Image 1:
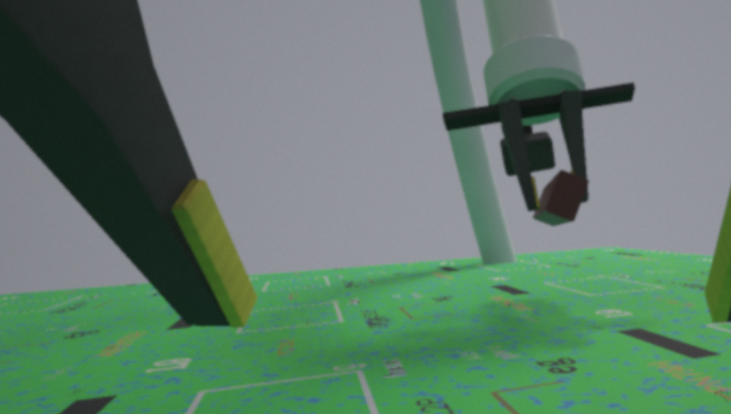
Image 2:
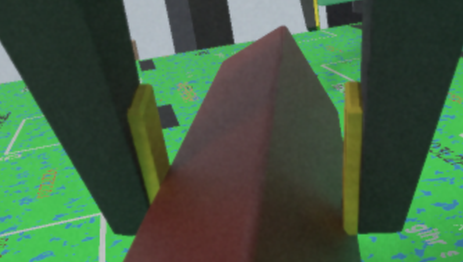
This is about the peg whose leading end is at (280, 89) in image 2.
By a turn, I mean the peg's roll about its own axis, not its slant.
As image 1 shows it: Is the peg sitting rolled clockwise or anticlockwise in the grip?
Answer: clockwise
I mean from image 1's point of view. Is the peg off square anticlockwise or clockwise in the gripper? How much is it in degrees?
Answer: clockwise, 30°
